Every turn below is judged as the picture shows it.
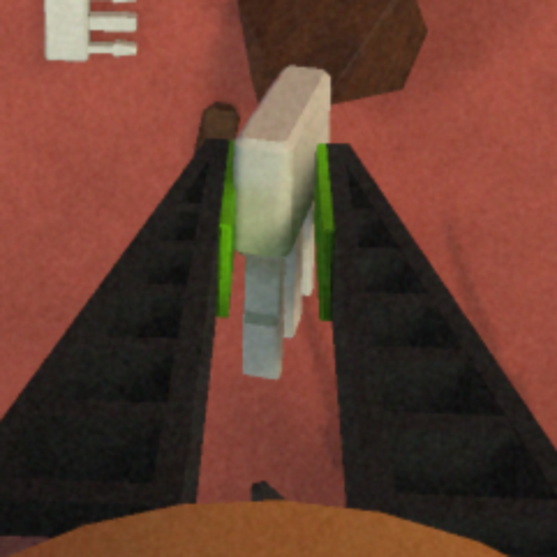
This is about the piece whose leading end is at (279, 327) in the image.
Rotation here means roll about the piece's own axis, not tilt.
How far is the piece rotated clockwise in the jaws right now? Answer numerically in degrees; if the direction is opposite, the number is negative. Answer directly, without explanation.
13
